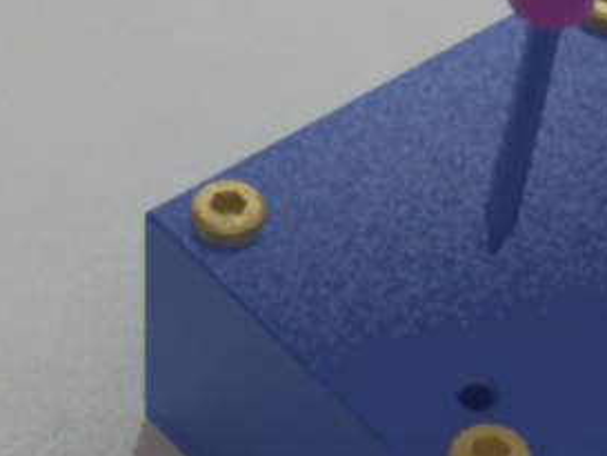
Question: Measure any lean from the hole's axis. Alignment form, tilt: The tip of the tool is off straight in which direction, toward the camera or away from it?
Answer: The tip is off straight by 2° toward the camera.
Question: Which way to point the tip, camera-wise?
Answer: Away from the camera.
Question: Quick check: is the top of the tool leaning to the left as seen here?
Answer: No.
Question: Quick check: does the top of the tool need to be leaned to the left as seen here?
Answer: Yes.
